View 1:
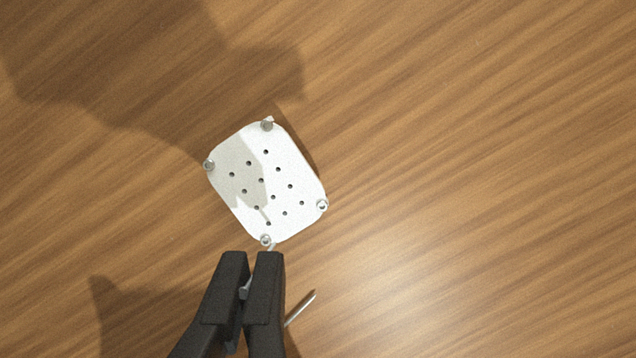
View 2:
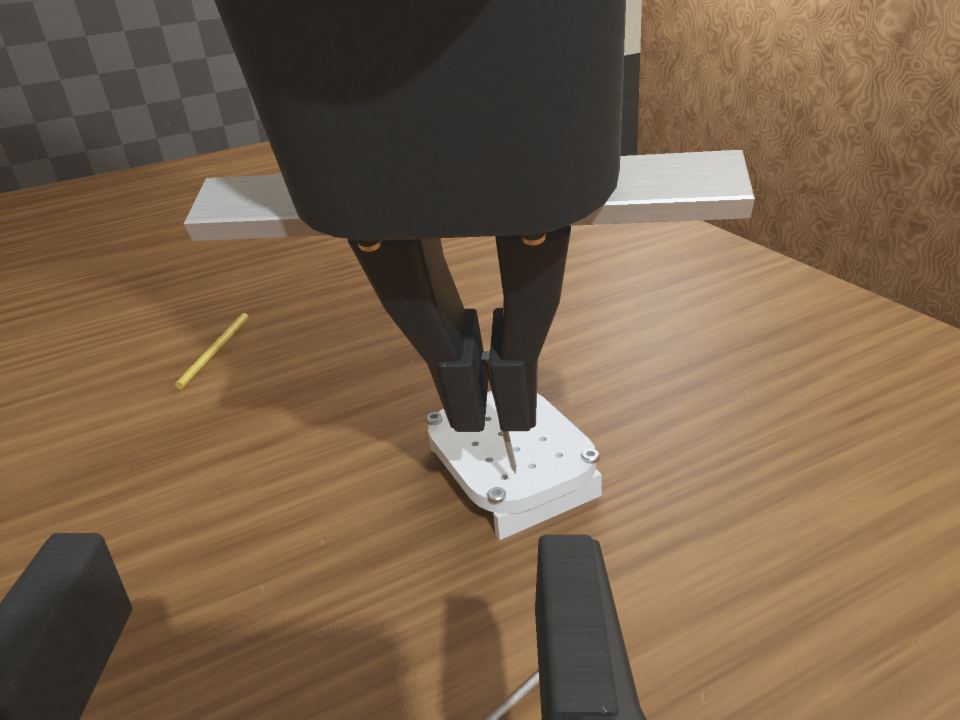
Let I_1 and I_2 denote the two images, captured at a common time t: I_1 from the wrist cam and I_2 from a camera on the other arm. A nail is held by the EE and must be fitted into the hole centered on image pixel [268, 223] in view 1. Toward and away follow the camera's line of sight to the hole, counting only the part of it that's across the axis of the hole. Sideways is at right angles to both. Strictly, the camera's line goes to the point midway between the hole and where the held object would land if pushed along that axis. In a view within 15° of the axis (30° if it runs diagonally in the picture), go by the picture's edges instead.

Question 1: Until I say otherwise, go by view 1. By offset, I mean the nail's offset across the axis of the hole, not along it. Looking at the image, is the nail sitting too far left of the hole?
No

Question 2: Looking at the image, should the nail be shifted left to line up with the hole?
Yes

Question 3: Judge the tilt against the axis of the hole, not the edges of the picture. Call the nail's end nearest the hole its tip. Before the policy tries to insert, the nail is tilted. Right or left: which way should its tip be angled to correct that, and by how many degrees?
Left, 7.1 degrees

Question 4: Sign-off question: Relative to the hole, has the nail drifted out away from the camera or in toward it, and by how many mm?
Out away from the camera, 4.6 mm
